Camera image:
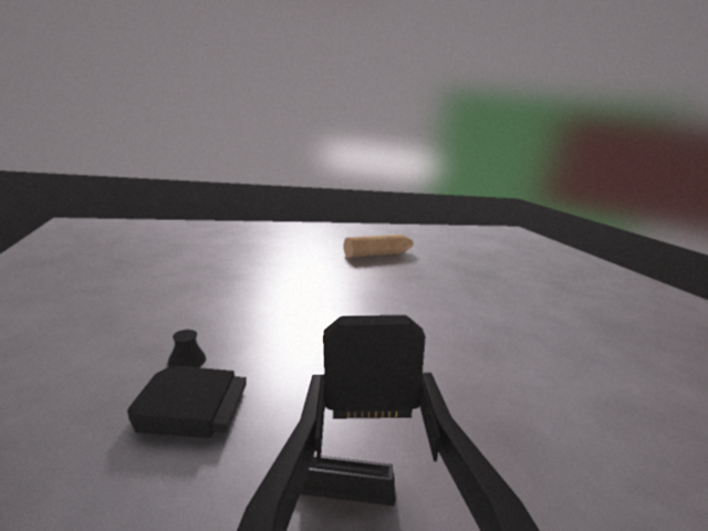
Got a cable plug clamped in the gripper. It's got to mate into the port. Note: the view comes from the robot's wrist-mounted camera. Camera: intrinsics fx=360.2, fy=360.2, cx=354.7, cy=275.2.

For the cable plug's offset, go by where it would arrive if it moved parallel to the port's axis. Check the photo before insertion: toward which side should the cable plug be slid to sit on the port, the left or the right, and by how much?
The left, 6.2 mm

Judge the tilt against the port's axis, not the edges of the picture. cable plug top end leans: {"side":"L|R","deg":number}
{"side":"L","deg":7}

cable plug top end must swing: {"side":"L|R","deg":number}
{"side":"R","deg":7}

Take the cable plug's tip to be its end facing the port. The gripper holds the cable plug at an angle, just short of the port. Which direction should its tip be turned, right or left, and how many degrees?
Left, 7 degrees

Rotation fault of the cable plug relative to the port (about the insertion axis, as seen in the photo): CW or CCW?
CCW

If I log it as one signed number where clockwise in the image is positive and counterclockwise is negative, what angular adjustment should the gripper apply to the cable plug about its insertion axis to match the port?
4°

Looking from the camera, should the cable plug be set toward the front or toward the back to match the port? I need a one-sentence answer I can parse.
It should be set toward the front.

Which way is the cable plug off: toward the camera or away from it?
Away from the camera, 15.0 mm.
